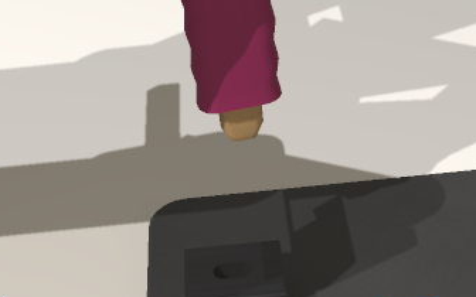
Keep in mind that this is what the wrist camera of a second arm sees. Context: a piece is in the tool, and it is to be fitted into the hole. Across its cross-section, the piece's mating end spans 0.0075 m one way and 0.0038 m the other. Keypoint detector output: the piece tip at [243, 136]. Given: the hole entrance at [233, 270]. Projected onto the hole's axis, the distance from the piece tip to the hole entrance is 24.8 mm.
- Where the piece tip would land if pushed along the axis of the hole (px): [253, 240]
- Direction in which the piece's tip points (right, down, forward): [0.11, 0.71, 0.70]
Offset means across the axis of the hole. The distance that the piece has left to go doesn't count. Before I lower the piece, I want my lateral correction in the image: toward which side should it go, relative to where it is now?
The left.
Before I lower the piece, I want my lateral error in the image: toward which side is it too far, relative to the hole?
The right.
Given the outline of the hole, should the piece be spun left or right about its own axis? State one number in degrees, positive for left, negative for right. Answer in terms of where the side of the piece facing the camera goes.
8
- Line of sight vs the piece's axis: 55°
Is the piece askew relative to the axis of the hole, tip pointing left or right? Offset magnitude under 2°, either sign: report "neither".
neither
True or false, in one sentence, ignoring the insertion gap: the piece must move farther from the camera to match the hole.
False, it must not move farther from the camera.
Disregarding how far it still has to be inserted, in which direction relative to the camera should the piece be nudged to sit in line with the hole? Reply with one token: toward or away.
toward
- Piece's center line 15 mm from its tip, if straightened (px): [236, 60]
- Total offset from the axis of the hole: 9 mm
